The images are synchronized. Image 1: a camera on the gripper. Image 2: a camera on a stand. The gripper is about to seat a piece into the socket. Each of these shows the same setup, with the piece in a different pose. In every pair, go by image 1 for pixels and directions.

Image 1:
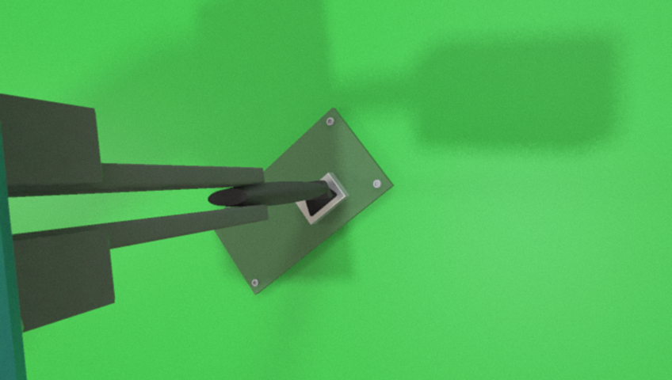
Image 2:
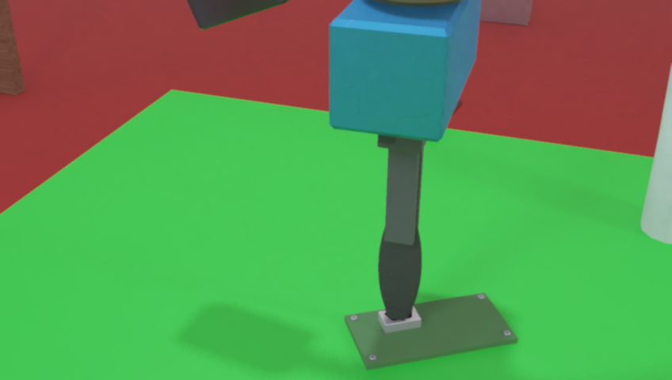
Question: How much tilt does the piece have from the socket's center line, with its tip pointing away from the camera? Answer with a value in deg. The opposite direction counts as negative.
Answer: 0
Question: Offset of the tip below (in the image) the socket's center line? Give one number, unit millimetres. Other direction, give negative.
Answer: -4.7
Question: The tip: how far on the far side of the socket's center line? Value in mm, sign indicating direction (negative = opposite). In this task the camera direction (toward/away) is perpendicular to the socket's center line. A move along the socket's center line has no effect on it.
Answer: -0.9
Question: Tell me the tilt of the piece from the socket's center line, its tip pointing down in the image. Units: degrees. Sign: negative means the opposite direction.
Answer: 0
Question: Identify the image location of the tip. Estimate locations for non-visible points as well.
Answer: (317, 190)
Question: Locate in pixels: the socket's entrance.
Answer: (319, 198)

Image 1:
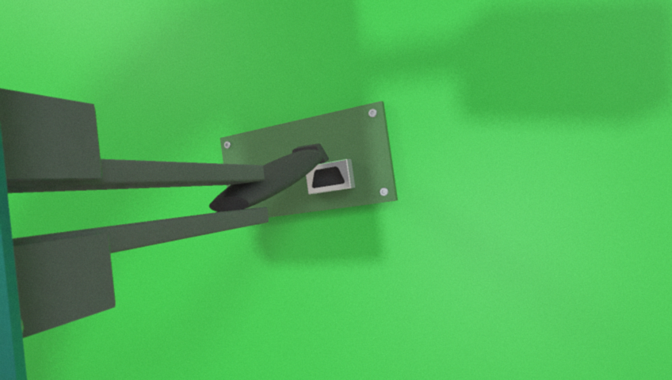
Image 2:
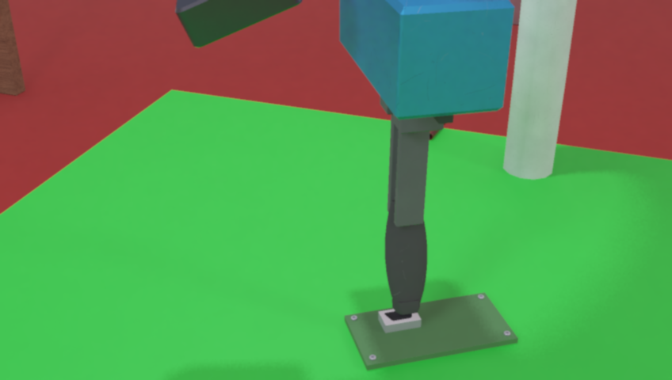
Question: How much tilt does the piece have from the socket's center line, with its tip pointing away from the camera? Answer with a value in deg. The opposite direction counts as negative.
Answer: 2
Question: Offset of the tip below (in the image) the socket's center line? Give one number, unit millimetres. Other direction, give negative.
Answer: -12.6
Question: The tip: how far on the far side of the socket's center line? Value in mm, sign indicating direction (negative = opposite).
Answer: 3.2
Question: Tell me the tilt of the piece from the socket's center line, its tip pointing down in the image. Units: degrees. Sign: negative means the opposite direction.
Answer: -17
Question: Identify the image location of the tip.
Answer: (313, 152)
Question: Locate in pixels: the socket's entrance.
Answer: (327, 177)

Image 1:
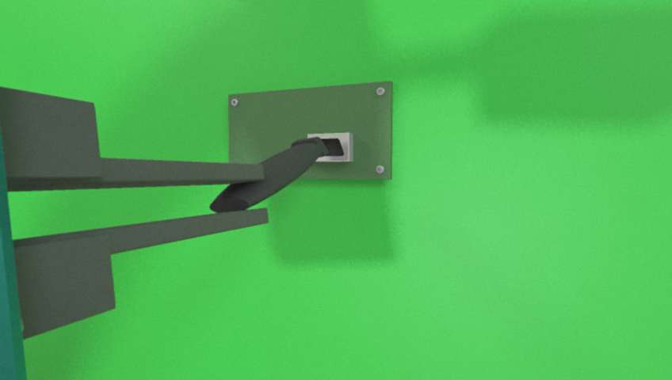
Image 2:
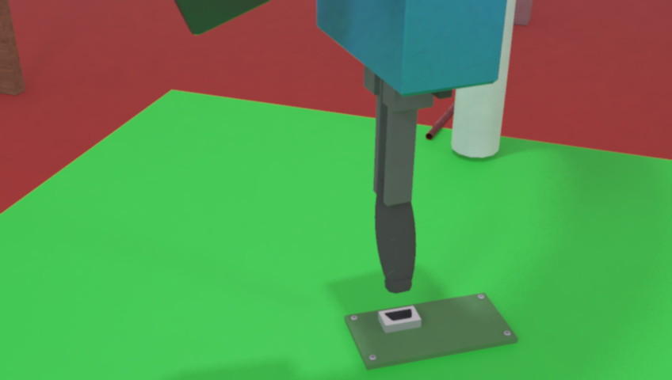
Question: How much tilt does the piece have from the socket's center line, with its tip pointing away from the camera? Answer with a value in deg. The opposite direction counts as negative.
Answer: 4
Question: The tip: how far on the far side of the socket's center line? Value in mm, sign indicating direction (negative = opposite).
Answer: -0.3
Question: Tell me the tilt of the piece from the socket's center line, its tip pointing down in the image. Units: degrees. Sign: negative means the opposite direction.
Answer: -20
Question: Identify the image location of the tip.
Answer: (312, 145)
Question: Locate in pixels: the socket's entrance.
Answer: (327, 147)

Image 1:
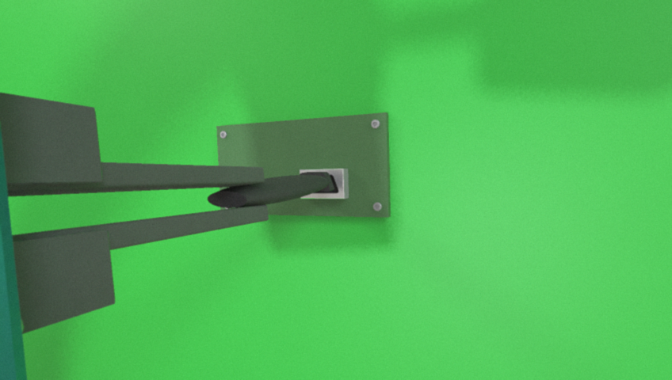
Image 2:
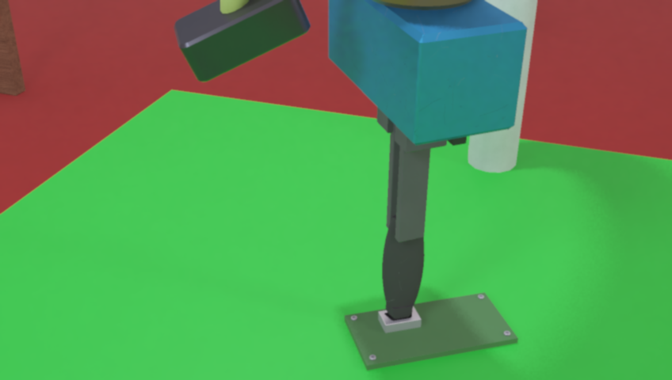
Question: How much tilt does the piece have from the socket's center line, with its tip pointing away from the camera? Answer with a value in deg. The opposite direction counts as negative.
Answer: -1
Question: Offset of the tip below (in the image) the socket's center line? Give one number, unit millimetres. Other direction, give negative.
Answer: -2.0
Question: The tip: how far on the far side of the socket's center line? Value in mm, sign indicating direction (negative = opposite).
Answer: -0.5
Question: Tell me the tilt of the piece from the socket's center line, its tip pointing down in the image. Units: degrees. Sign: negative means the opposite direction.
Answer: -3
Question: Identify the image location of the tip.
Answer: (319, 180)
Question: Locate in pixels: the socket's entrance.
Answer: (321, 184)

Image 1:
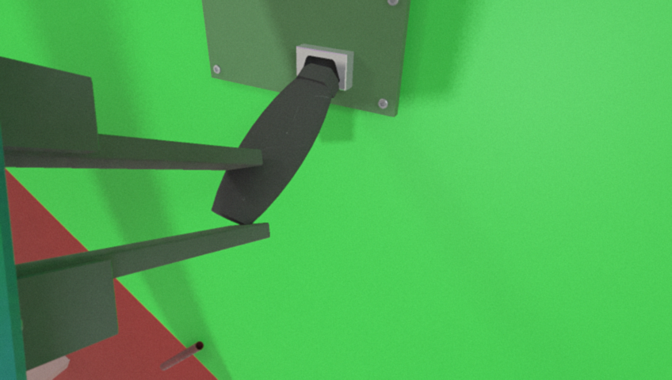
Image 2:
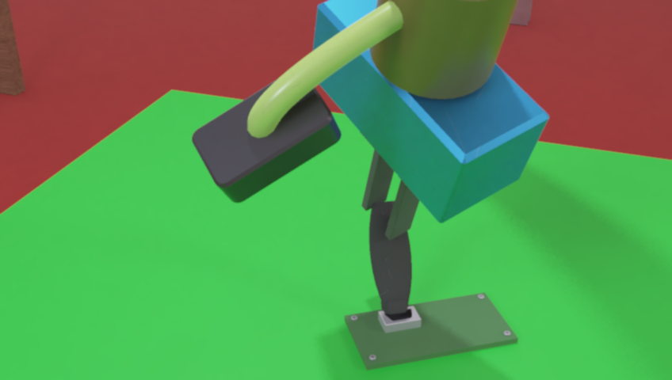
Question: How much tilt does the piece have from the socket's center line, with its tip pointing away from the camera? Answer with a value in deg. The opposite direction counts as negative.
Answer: -18
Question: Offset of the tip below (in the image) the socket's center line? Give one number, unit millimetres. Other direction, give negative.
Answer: 1.4
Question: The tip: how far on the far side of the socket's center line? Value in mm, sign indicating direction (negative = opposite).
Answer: -1.5
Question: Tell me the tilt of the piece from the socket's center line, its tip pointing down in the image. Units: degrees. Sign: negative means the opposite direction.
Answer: -26
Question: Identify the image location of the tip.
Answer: (321, 71)
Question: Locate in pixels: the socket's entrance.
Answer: (320, 68)

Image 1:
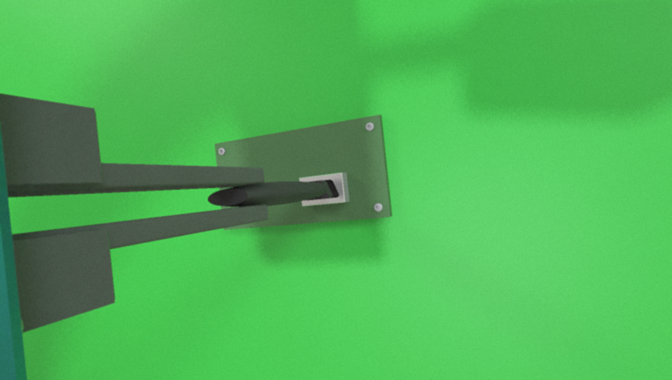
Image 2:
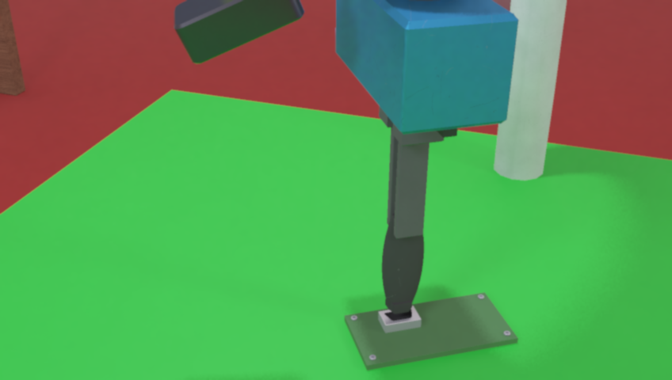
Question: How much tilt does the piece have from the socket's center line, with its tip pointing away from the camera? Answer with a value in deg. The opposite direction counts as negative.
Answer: 0
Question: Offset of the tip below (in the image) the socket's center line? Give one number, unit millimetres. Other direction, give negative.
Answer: 0.0
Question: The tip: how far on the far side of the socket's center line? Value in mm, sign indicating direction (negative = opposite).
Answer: 0.0
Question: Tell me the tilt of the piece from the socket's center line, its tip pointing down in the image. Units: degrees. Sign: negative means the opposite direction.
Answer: 0
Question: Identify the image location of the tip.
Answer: (317, 190)
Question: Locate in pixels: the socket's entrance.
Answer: (321, 189)
